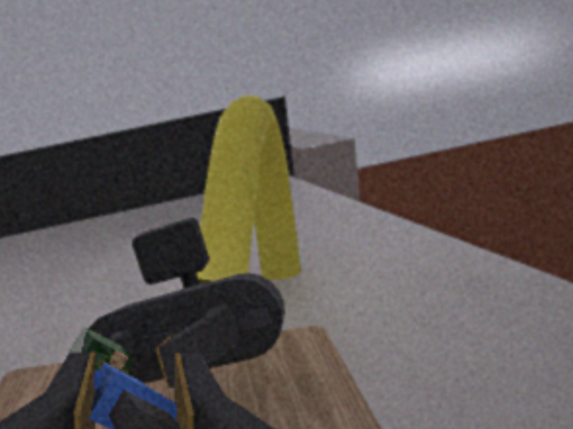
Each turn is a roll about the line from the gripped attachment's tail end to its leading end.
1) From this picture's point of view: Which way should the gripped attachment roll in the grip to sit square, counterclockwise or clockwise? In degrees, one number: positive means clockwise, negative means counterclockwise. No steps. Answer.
-31
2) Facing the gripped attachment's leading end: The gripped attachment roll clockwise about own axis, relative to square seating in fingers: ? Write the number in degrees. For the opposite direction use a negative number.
-31
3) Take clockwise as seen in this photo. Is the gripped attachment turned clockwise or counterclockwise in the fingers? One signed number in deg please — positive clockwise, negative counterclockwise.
31
